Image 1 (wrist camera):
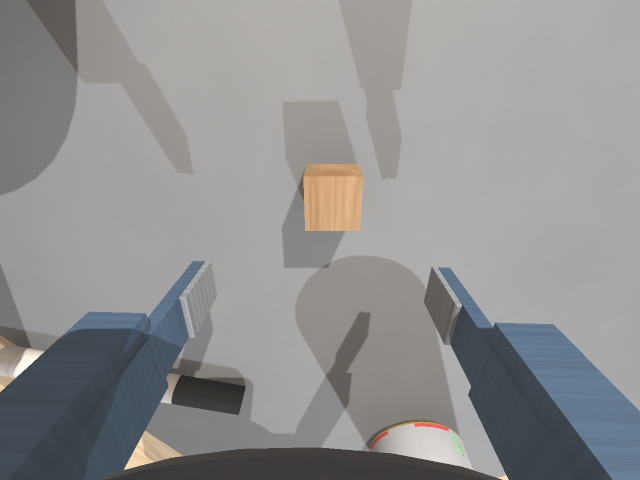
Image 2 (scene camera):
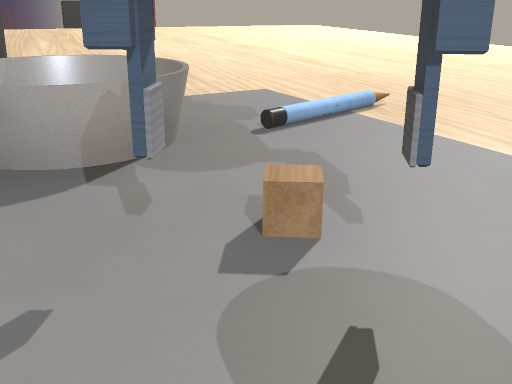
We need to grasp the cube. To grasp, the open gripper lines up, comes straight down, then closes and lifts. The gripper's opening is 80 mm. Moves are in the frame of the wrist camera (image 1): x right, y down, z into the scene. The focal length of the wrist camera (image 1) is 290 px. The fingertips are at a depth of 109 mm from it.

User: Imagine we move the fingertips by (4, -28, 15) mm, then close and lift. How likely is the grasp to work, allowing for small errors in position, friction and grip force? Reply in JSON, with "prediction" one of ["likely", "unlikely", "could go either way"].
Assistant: {"prediction": "likely"}
